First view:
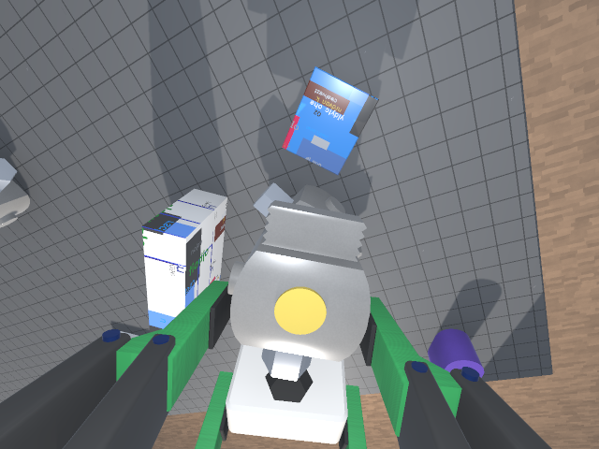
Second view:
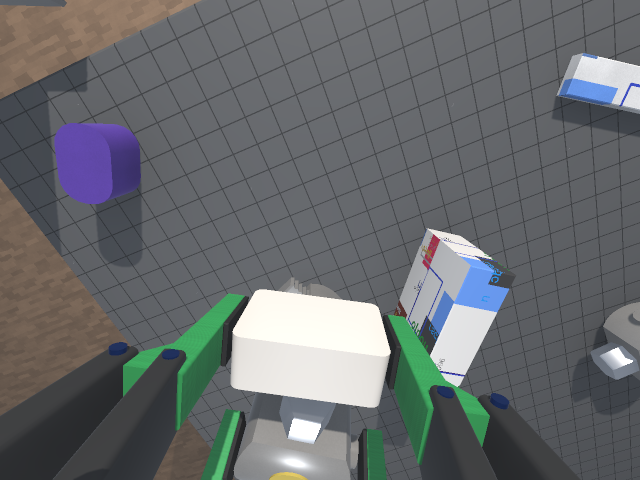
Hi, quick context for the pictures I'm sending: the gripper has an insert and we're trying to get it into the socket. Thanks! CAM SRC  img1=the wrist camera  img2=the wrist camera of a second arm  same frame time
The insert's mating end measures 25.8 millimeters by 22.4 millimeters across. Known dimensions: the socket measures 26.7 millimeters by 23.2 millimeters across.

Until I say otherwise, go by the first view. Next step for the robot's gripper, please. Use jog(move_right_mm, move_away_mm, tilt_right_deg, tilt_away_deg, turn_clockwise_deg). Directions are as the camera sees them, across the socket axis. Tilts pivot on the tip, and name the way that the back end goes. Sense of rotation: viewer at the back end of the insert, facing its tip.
jog(2.9, -0.2, -5, -16, 0)
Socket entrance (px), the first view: (289, 379)
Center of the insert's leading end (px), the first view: (285, 363)
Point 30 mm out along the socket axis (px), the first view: (292, 345)
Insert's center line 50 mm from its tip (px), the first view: (303, 277)
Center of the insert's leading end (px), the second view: (310, 397)
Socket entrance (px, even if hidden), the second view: (307, 372)
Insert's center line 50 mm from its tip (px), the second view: (295, 444)
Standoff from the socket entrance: 14.3 mm
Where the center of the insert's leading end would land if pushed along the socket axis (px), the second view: (313, 372)
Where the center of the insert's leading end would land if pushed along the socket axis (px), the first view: (283, 378)
